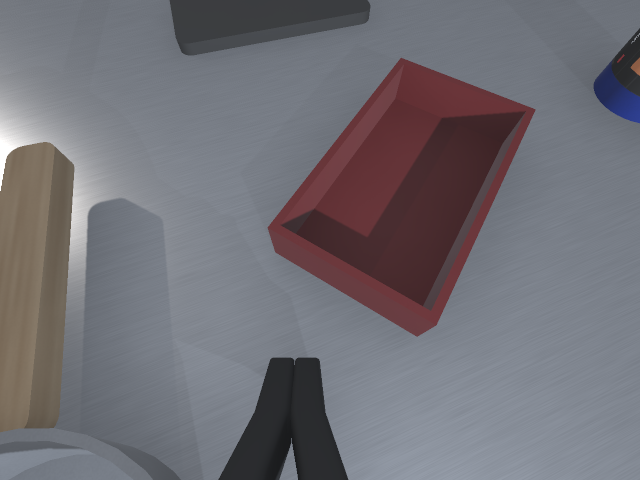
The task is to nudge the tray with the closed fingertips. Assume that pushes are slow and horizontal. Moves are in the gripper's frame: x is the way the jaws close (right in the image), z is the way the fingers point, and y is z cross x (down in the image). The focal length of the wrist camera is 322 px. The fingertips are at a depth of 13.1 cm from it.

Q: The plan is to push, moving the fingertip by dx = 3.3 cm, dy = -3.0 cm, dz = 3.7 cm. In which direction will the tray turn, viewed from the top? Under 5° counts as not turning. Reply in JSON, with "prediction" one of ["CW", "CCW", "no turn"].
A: {"prediction": "no turn"}
